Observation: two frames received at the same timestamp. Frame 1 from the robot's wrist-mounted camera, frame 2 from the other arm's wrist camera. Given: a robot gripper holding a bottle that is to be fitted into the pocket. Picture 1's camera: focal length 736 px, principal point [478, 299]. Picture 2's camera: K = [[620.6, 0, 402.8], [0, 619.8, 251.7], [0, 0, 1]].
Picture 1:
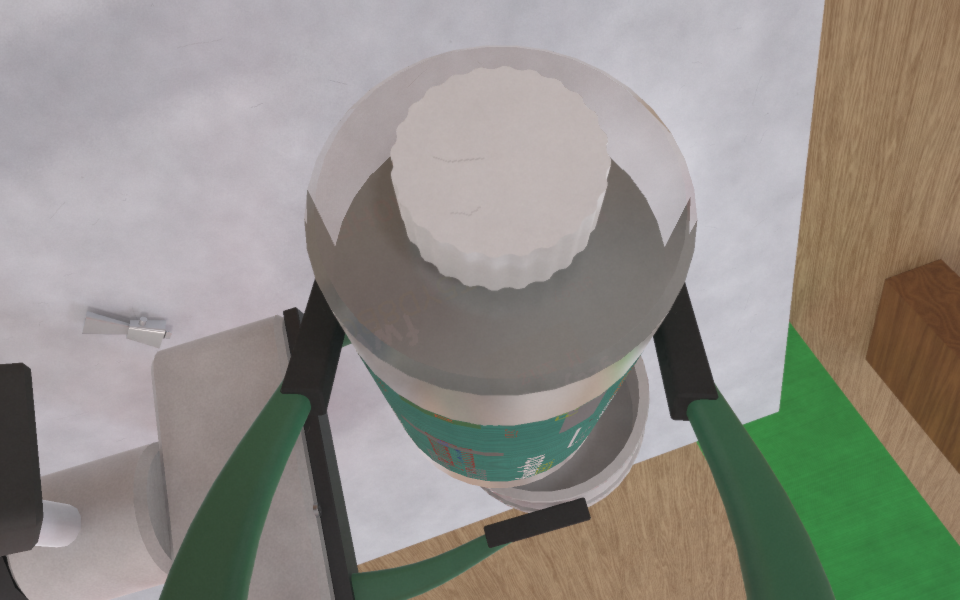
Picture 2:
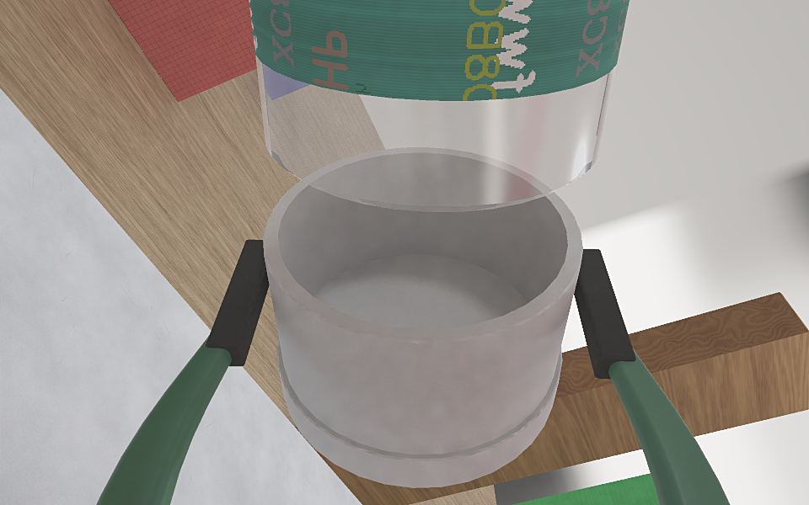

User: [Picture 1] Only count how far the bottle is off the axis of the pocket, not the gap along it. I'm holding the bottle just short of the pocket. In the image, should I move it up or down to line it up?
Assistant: up
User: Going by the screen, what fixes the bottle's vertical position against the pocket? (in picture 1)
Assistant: Bring it higher
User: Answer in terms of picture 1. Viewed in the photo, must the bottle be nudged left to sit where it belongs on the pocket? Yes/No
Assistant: No
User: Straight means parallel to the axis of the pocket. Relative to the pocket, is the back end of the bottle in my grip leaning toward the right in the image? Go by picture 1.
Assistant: Yes
